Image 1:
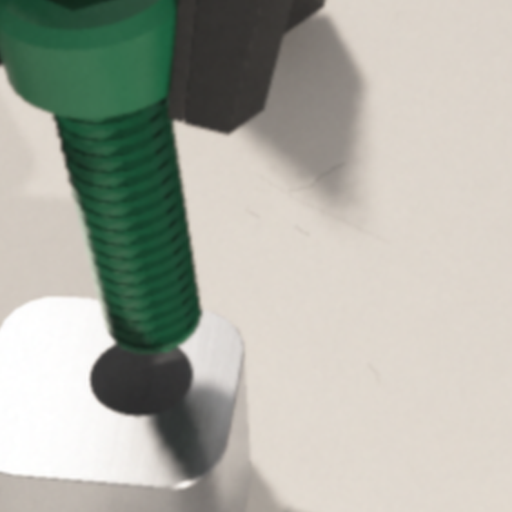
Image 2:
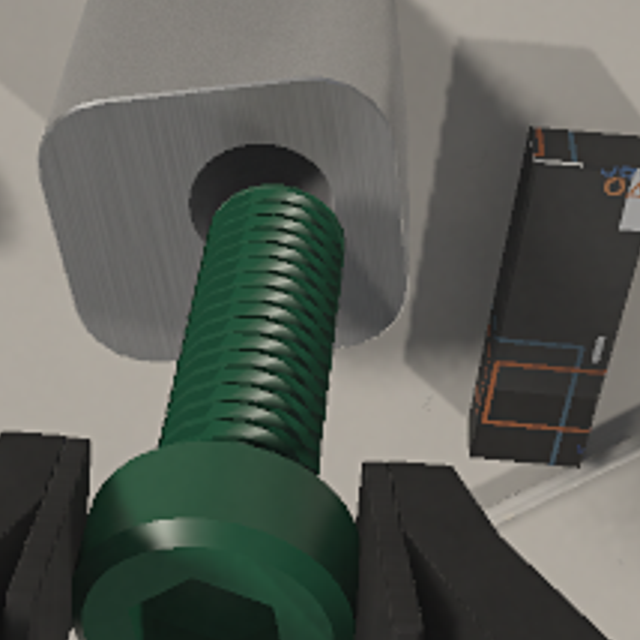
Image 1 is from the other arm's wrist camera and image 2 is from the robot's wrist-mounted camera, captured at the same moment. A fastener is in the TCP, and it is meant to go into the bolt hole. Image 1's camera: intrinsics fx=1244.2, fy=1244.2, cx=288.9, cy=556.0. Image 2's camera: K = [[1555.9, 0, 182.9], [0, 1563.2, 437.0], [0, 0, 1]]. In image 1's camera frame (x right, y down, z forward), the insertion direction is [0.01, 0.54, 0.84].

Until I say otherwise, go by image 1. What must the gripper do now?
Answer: Swing the fastener's tail end 2° right, pivoting on its tip. Move the fastener 3 mm left and 2 mm towards the camera. Then slide it straight in.
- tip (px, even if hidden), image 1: [153, 320]
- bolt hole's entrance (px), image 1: [141, 375]
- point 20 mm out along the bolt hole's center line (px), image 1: [126, 289]
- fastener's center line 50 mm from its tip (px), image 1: [98, 40]
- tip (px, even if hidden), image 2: [276, 241]
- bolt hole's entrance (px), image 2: [261, 207]
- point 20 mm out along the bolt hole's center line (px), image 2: [249, 309]
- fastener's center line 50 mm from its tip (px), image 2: [220, 562]
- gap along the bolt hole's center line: 11 mm
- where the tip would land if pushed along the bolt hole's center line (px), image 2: [282, 187]
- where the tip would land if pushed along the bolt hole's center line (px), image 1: [160, 365]
